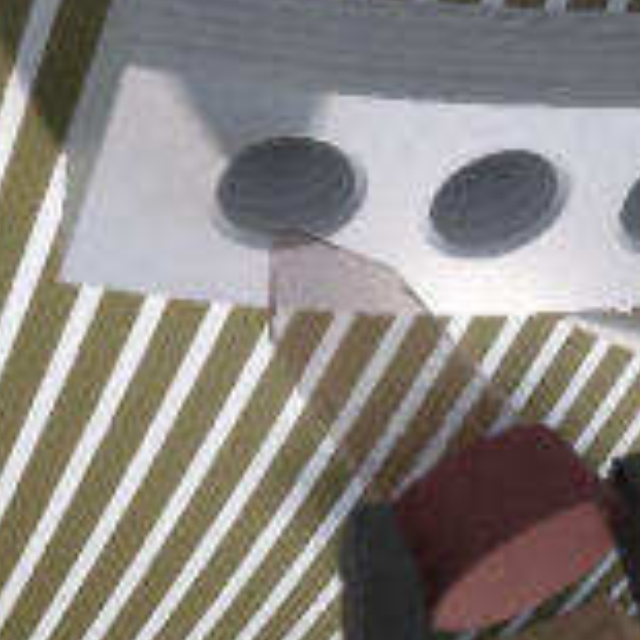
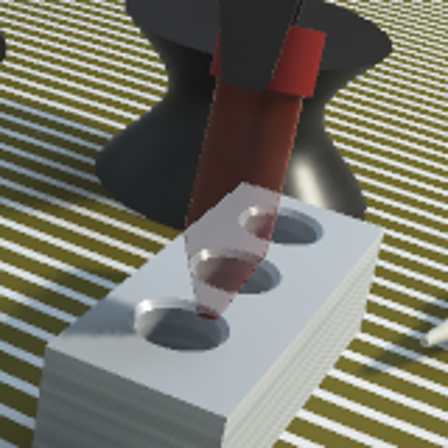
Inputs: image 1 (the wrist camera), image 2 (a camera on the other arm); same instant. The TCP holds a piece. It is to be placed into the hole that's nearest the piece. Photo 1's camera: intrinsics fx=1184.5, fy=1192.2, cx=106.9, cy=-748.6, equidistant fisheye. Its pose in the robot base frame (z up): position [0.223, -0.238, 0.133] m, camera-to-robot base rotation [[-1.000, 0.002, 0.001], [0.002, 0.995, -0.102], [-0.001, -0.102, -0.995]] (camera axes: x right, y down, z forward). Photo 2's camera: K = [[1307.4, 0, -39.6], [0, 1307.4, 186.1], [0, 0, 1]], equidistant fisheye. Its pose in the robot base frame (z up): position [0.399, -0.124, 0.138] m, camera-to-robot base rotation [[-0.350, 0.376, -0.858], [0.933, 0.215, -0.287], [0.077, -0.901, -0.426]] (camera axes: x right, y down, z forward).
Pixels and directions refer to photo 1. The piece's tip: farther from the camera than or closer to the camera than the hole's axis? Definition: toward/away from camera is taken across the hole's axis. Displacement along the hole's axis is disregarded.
farther
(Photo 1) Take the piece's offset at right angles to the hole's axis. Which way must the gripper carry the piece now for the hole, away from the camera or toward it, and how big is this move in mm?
Toward the camera, 4 mm.
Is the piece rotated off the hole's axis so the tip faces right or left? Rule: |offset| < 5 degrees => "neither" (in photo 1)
left
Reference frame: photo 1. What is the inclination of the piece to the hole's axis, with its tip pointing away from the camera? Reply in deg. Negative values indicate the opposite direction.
-4
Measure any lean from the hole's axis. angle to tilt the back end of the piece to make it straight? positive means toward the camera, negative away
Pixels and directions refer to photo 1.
+4°
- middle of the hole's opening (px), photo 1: (287, 194)
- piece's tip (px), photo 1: (285, 240)
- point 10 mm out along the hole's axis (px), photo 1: (299, 250)
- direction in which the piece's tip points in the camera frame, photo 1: [-0.28, 0.08, 0.96]
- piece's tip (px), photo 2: (207, 316)
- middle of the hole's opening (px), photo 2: (179, 324)
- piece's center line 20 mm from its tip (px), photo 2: (234, 203)
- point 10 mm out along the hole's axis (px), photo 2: (188, 273)
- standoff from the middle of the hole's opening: 0.003 m
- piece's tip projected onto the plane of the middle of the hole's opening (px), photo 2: (204, 331)
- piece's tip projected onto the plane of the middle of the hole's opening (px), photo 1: (282, 224)
